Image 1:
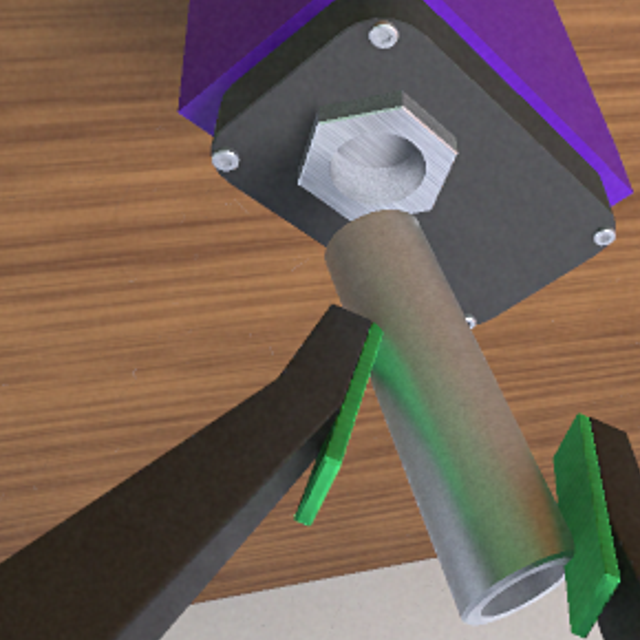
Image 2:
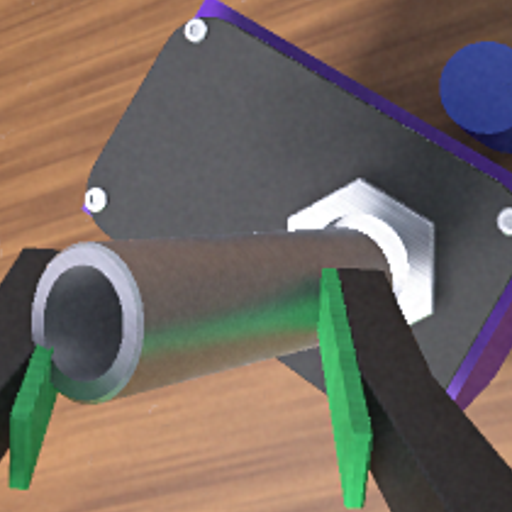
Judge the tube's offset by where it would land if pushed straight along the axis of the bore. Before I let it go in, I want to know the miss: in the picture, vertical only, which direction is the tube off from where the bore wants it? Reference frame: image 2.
Down
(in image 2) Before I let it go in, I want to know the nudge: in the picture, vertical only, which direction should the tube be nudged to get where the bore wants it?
Up
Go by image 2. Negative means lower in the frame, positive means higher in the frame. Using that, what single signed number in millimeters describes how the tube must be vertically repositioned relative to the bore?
+0.8 mm
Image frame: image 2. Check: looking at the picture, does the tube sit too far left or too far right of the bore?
Too far right
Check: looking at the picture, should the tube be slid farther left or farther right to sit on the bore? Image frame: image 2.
Farther left
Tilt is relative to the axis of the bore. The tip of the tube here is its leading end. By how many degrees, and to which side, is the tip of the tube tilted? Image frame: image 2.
19° to the right
